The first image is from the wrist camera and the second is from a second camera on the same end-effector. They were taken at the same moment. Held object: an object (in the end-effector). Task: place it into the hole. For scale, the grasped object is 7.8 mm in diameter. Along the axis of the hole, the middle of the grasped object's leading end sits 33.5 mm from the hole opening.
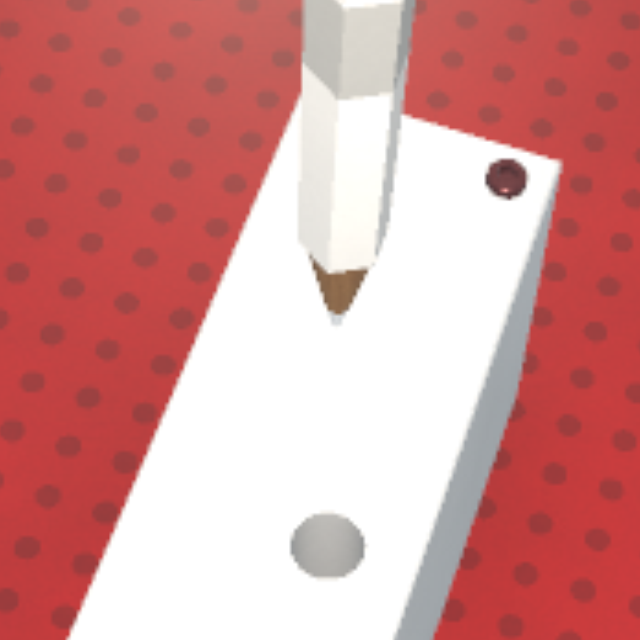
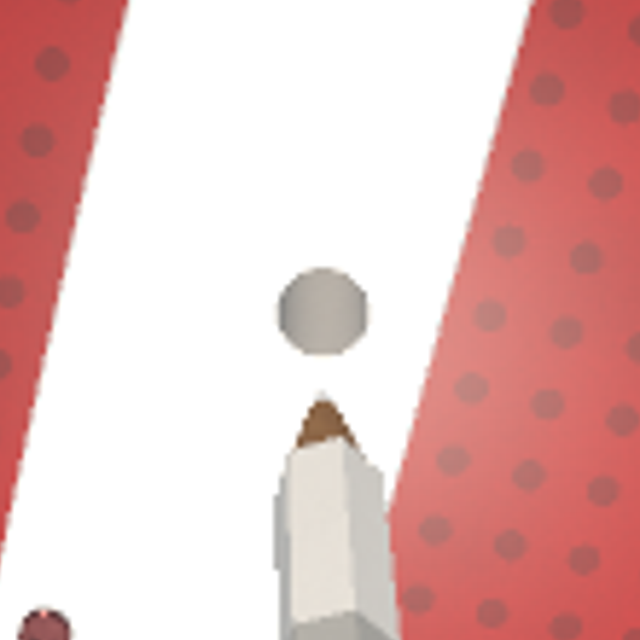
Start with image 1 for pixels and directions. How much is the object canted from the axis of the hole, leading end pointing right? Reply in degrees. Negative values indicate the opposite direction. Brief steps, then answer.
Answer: Leading end at (336, 323)
30 mm back along its center line: (351, 119)
If it were straight, that would be at (341, 82)
The difference has a component of 11.0 px right
At about 13.33 px/mm, that's 11.0 / 13.33 = 0.8 mm
Its rear end leans asin(0.8 / 30) = 2° that way, so its leading end points left
Answer: -2

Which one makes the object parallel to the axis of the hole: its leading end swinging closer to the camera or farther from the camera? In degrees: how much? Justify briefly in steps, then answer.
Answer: If it were straight, the object would be seen about 35° from end-on
It's seen about 29° from end-on
Its rear end leans 35 - 29 = 6° closer to the camera, so its leading end points farther from the camera
Answer: Closer, 6 degrees

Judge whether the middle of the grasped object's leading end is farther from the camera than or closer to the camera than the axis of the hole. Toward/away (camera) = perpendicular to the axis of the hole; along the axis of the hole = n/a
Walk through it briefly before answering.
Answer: Image 1: leading end at (336, 323), hole at (327, 546)
Image 2: leading end at (322, 392), hole at (323, 313)
Let g be the gap along the axis, d the offset away from image 1's camera, and s the offset to the right in image 1
s ≈ 0.5 mm
In image 1 it looks 20.1 mm out along the axis: 0.48 g + 0.88 d = 20.1
In image 2 it looks 5.8 mm out along the axis: 0.31 g - 0.95 d - 0.08 s = 5.8
Solving: g = 33.3 mm, d = 4.7 mm
Answer: Farther

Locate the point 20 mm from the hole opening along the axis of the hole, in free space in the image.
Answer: (329, 447)

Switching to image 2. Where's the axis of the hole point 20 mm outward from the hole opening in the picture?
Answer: (321, 391)

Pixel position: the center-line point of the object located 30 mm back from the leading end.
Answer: (335, 601)

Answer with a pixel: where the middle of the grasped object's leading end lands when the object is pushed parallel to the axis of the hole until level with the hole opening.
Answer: (325, 259)

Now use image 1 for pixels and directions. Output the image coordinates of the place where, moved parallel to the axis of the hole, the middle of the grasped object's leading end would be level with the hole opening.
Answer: (332, 507)
